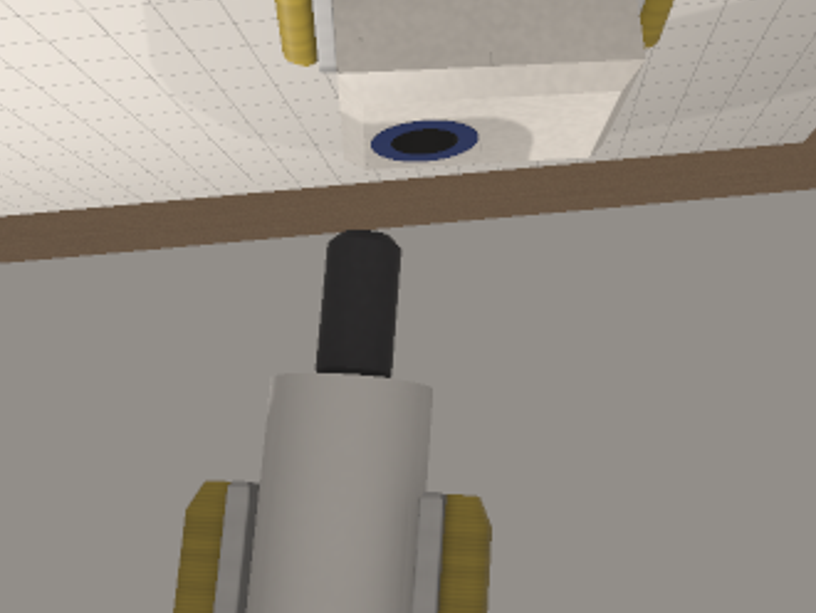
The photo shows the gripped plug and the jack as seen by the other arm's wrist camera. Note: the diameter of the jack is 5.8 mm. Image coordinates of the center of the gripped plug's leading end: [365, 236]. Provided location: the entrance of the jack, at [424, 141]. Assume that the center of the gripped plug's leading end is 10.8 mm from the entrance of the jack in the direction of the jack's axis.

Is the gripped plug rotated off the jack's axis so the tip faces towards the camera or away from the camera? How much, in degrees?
towards, 3°
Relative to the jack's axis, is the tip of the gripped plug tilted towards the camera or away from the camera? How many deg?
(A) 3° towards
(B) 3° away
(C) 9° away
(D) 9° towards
A
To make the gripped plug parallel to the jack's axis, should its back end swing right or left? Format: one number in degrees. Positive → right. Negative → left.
9
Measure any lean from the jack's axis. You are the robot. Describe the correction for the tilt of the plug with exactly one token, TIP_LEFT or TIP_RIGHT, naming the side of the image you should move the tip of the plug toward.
TIP_LEFT
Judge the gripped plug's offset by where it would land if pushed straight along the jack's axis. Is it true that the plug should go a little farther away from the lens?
Yes
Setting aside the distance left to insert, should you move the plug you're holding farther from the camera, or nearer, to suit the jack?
Farther
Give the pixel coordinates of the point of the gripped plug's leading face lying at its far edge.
[367, 242]
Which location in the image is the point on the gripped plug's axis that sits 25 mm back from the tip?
[334, 589]
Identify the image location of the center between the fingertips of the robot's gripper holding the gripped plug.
[344, 489]
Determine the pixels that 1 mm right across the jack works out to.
11.8
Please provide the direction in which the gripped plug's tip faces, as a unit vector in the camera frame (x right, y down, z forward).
[0.06, -0.97, 0.25]
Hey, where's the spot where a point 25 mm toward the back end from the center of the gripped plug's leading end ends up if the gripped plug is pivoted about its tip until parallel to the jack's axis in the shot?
[389, 588]
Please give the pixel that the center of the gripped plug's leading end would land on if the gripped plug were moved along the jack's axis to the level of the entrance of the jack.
[356, 102]
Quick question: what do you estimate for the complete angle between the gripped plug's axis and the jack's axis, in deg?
9°
